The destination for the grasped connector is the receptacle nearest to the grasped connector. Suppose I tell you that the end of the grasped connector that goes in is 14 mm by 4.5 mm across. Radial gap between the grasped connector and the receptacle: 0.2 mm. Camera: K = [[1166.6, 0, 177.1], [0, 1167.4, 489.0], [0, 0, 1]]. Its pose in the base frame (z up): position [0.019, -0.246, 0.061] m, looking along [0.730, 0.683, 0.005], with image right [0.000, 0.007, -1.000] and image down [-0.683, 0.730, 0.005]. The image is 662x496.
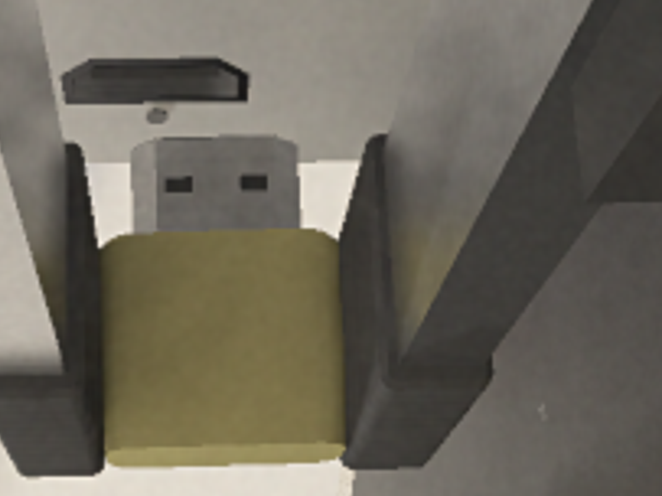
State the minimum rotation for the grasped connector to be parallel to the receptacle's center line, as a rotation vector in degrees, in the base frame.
[1, 1, 4]
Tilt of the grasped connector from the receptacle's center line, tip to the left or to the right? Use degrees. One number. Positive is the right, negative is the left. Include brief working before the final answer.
Tip at (213, 147)
20 mm back along its center line: (222, 378)
If it were straight, that would be at (216, 373)
The difference has a component of 5.9 px to the right
At about 12.41 px/mm, that's 5.9 / 12.41 = 0.5 mm
Its tail end leans asin(0.5 / 20) = 1° that way, so its tip points to the left
So: -1
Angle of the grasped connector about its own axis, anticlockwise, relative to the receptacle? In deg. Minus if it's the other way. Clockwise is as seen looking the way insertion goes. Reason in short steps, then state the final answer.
Across its tip, its midline runs from (130, 149) to (297, 145)
Matched to the receptacle, that would run from (130, 149) to (297, 145)
So it's rolled about 0°
So: 0
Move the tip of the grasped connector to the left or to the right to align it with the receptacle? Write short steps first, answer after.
Tip at (213, 147), receptacle at (155, 81)
Gap along the axis ≈ 7.0 mm
Pushed straight in, it lands at (212, 73)
Its miss has a component of 57.7 px to the right
Scale that way ≈ 11.64 px/mm
Offset = 57.7 / 11.64 = 5.0 mm
So: left
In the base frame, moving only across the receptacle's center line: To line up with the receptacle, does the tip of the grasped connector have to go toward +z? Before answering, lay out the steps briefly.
Move to the right ≈ -5.0 mm, along [0.00, 0.00, -1.00]
Move away from the viewer ≈ 1.1 mm, along [0.55, 0.84, 0.00]
z: -5.0 × -1.0 + 1.1 × 0.0 = 5.0 mm
So: yes
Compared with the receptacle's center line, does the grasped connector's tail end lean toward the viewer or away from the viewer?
away
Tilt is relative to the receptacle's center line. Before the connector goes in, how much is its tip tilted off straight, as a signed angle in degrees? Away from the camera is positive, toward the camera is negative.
-4°
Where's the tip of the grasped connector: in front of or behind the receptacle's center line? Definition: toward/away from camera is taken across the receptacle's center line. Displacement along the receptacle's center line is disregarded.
in front
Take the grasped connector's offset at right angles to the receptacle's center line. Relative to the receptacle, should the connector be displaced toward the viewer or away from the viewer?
Away from the viewer
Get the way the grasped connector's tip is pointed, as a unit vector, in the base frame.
[0.79, -0.61, 0.02]
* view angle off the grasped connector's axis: 64°
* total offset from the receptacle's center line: 5.1 mm
